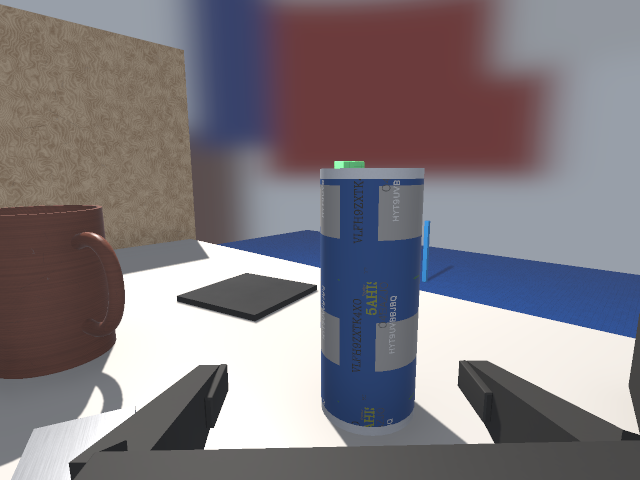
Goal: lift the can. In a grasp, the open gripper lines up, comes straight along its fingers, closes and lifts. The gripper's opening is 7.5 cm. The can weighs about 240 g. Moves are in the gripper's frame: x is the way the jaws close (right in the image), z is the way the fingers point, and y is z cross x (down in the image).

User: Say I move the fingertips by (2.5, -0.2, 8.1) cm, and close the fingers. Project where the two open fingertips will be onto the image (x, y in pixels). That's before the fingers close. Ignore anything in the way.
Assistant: (308, 291) and (446, 290)

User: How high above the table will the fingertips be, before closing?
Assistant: 6.9 cm

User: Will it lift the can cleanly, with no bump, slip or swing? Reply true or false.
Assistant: true

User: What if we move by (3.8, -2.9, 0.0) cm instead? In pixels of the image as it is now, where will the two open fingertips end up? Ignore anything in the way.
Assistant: (346, 288) and (583, 285)

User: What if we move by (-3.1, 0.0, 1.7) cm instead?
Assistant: (154, 352) and (357, 349)

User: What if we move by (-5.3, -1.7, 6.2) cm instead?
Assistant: (142, 276) and (300, 274)

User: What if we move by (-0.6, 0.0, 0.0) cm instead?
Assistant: (209, 377) and (439, 373)
